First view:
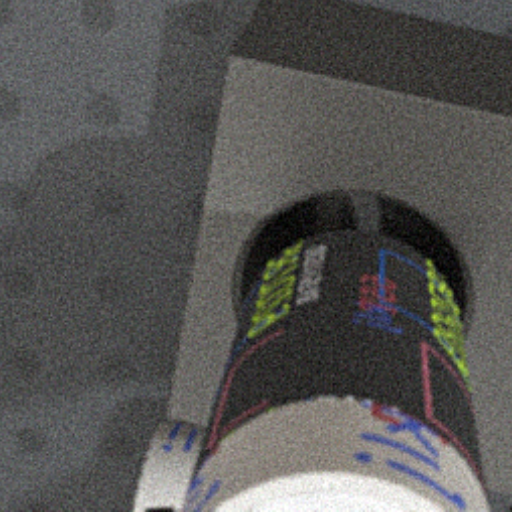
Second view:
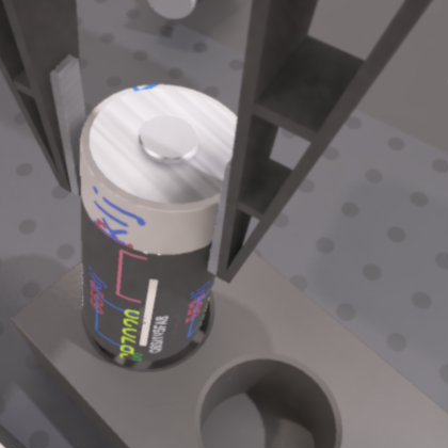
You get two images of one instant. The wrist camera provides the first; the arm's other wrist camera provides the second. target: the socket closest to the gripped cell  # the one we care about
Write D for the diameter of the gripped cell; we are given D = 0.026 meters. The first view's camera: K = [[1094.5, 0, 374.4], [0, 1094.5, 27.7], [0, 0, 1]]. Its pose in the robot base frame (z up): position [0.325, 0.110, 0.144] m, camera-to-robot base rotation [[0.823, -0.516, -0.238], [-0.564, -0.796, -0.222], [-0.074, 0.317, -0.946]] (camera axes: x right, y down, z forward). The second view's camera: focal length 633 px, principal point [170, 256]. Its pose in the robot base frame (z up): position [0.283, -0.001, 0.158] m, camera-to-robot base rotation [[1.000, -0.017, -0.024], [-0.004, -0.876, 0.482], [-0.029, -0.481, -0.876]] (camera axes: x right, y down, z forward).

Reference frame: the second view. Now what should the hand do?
Tilt the gripped cell's rear end 8.8° to the left and 3.9° toward the viewer, pivoting on its tip. Move the gripped cell 1.1 mm to the right and 1.5 mm away from the viewer. Then slide it straight in.
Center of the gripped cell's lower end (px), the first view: [350, 334]
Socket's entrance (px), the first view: [352, 298]
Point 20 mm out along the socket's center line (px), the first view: [333, 404]
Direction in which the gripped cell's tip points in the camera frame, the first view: [0.01, -0.17, 0.99]
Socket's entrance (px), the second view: [148, 308]
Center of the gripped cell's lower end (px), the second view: [142, 306]
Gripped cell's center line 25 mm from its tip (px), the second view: [153, 238]
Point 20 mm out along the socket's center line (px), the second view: [142, 266]
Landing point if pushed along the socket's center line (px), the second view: [144, 314]
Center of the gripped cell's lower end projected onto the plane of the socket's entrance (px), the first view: [354, 311]
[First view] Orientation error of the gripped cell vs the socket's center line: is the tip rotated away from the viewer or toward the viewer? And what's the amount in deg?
9.3° away
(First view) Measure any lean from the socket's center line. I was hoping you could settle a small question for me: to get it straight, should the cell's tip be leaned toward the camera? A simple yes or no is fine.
Yes
